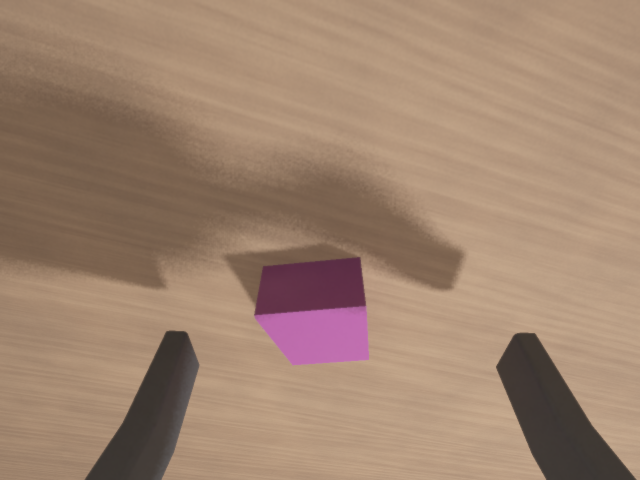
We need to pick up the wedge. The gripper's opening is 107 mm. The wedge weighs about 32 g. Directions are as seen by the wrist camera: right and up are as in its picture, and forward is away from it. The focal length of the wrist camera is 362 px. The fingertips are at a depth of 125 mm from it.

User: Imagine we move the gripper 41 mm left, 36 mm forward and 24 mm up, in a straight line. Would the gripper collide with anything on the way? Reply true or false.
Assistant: true
